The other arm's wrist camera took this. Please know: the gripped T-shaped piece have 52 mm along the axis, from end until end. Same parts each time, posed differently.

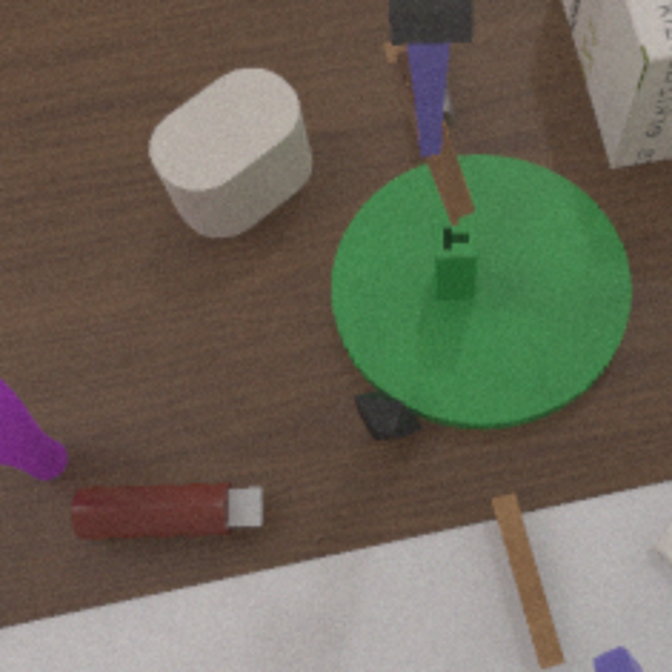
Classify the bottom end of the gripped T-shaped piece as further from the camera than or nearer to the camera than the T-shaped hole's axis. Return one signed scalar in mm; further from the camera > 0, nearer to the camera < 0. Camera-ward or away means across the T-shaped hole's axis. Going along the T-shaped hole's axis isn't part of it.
-1.2
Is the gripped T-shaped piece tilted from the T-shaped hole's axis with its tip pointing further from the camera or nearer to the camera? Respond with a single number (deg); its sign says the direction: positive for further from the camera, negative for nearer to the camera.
-9.2
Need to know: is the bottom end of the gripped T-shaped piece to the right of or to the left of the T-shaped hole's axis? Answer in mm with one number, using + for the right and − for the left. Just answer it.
1.5
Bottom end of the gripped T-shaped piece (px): (462, 212)

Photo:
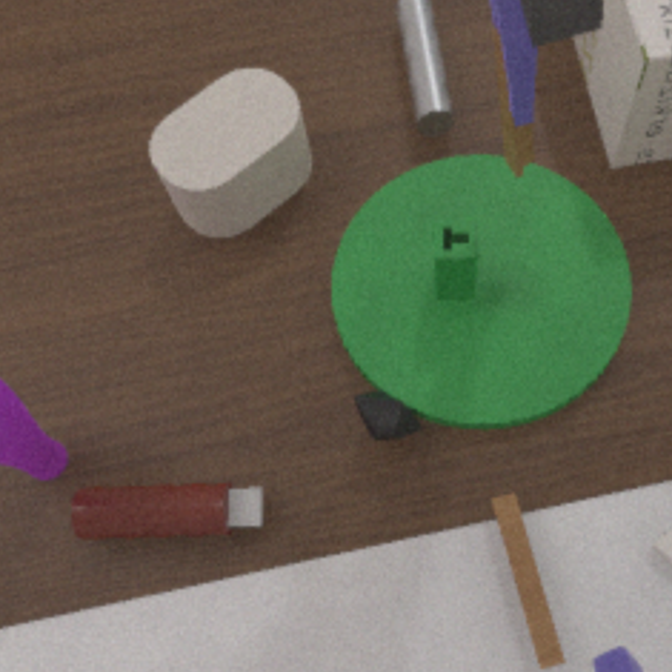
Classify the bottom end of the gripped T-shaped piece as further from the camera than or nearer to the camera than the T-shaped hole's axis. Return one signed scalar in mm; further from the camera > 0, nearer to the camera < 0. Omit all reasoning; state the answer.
26.1
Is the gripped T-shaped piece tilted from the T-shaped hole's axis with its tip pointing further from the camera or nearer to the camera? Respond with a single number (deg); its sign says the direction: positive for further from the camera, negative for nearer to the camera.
4.0
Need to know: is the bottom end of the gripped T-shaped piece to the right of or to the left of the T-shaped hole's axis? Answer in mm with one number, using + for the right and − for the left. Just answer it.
17.3
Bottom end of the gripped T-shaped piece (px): (521, 163)

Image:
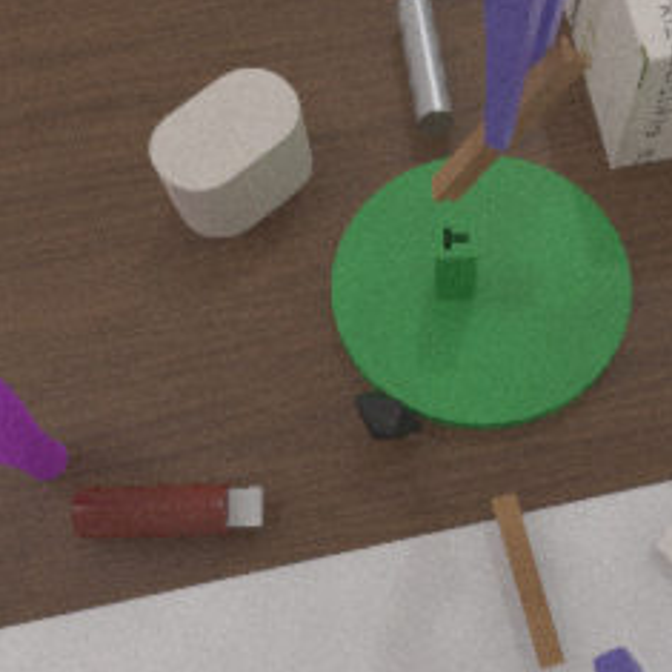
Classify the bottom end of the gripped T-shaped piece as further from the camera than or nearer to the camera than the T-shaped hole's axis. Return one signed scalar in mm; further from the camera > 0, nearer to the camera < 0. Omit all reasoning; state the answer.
-1.9
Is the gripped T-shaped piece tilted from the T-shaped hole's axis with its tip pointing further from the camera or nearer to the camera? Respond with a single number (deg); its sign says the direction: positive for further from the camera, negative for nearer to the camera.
-5.2
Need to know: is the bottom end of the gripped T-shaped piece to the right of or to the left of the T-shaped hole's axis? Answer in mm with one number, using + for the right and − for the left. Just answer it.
-3.6
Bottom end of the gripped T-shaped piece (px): (443, 194)

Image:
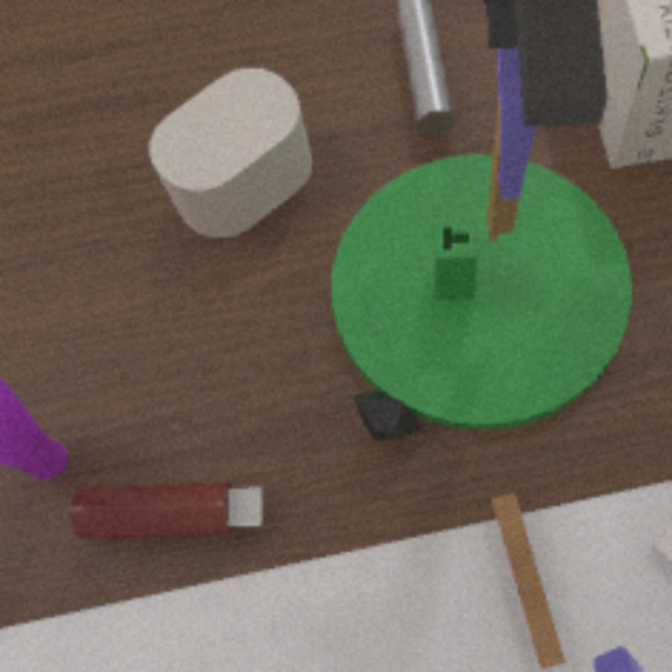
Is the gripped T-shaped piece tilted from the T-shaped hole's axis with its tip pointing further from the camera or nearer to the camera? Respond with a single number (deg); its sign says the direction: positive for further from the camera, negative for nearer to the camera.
2.9
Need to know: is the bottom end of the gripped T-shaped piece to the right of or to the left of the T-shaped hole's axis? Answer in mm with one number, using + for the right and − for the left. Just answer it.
12.7
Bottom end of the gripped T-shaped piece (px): (500, 229)

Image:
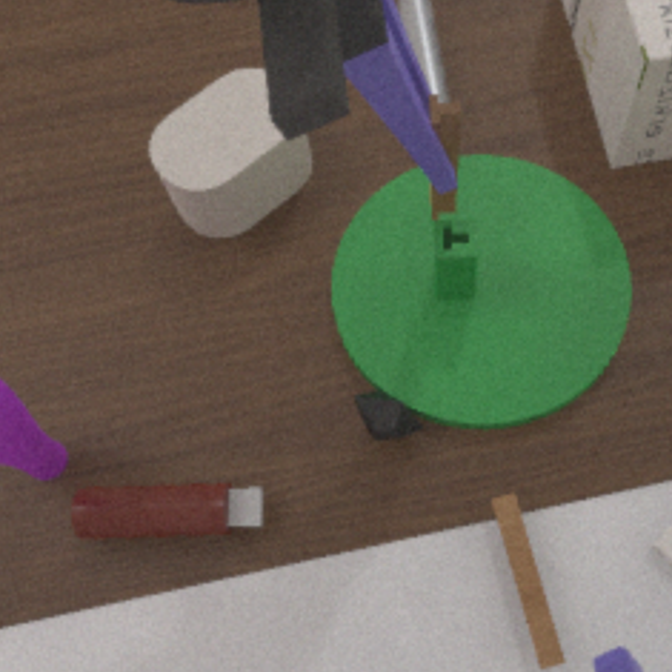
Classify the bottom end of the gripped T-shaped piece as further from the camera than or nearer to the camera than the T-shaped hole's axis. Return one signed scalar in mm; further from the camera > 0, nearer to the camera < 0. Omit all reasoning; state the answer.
9.4
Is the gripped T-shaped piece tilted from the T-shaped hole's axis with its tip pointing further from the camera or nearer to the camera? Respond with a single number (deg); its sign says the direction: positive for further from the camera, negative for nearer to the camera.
9.4
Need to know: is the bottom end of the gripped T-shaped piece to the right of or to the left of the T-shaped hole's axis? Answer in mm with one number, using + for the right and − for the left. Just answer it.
-3.9
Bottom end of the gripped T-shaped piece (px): (443, 208)

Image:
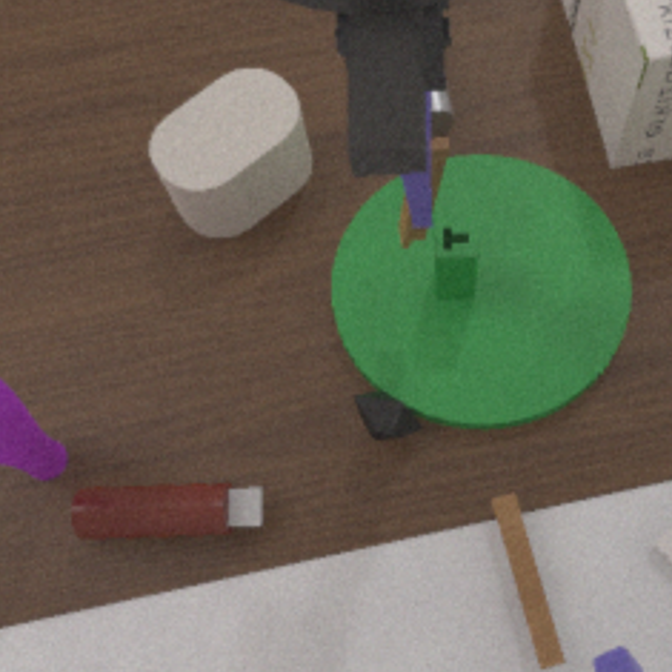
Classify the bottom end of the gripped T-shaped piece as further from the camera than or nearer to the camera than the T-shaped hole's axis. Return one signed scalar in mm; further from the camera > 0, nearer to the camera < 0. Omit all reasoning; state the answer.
0.4
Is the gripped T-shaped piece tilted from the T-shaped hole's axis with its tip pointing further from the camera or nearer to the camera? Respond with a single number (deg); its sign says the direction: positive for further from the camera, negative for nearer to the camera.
9.7
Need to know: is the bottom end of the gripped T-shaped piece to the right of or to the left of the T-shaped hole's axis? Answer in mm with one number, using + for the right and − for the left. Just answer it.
-12.8
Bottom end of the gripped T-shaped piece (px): (412, 236)

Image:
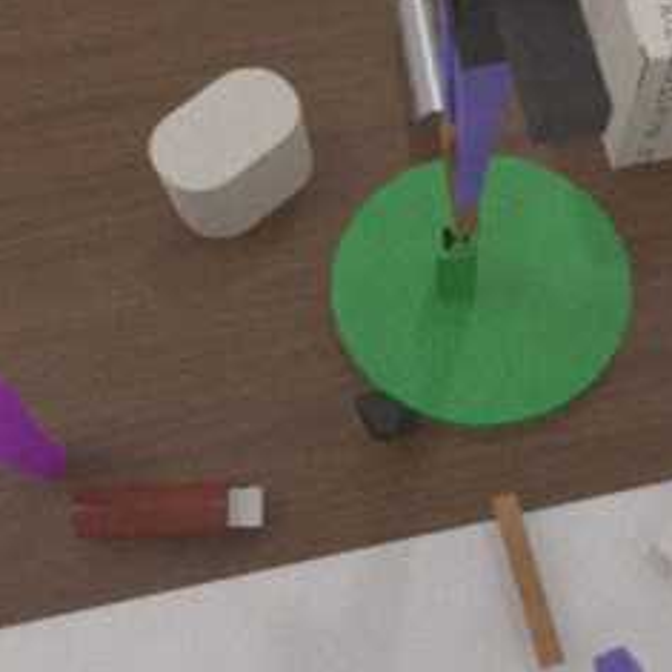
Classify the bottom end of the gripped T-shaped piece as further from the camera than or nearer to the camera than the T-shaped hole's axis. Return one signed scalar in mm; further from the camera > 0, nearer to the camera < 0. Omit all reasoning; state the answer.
0.5
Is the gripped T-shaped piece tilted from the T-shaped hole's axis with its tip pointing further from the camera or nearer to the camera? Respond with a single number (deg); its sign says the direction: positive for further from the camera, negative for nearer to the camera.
8.8
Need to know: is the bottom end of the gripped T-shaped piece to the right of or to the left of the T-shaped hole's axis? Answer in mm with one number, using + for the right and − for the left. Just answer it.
3.5
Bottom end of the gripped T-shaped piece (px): (468, 230)

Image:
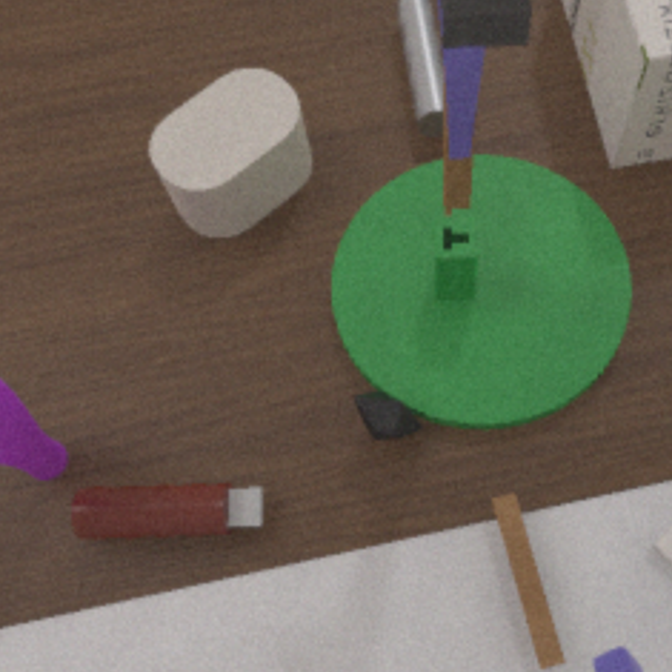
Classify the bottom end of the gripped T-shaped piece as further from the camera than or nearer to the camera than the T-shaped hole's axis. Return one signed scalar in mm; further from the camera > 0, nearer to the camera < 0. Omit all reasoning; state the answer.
0.0
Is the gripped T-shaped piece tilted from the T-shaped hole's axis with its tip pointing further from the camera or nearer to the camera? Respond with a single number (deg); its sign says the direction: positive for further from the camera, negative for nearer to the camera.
0.0
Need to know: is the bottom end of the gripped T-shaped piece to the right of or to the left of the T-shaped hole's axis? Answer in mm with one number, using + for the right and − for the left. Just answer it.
0.0
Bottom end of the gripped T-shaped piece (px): (456, 204)
